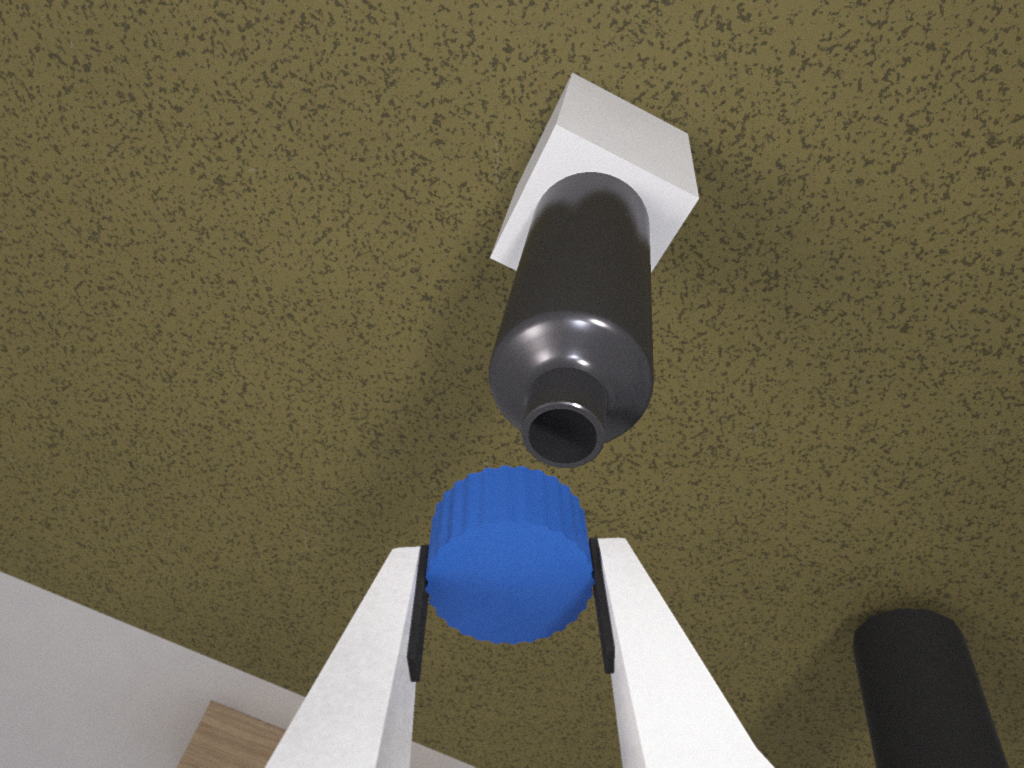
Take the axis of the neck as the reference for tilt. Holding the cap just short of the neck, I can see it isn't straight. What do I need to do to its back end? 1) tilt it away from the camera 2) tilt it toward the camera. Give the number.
1

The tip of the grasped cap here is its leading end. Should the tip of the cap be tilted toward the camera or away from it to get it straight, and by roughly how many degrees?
Toward the camera, 5°

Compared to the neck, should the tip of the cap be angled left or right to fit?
Right.

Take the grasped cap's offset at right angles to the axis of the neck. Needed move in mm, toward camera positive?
-12 mm

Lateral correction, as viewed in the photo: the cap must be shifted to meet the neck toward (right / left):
Right

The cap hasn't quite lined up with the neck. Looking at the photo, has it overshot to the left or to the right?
It has overshot to the left.
